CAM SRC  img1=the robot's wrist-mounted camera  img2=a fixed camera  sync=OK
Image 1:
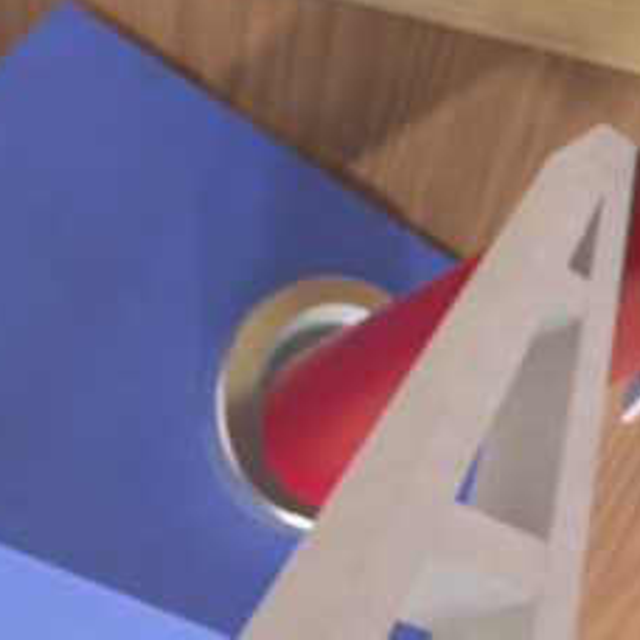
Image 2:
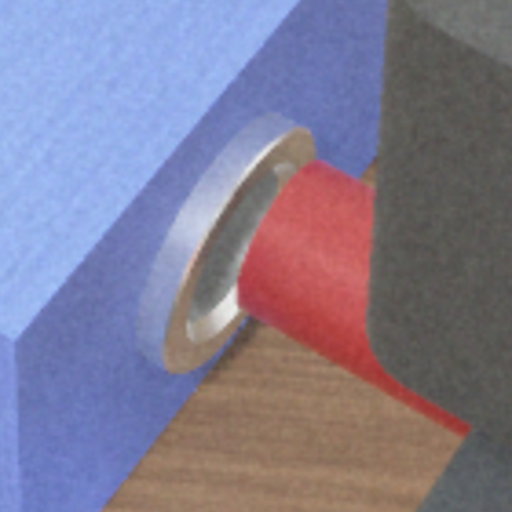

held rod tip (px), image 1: (335, 421)
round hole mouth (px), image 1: (341, 392)
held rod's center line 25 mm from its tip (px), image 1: (473, 351)
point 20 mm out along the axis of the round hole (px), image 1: (444, 338)
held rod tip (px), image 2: (281, 234)
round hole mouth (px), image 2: (243, 252)
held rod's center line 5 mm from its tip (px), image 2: (320, 256)
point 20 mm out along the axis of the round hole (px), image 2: (398, 341)
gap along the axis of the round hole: 0.4 cm
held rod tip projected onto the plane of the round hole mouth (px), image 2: (250, 217)
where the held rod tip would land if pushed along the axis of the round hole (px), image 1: (315, 431)
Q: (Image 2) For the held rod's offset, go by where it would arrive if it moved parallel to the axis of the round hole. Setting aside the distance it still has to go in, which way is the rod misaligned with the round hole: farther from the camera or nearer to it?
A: Nearer
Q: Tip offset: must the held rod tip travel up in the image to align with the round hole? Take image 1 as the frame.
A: yes
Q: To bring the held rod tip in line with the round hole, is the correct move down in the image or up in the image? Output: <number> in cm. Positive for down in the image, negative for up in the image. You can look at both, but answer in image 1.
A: -0.3
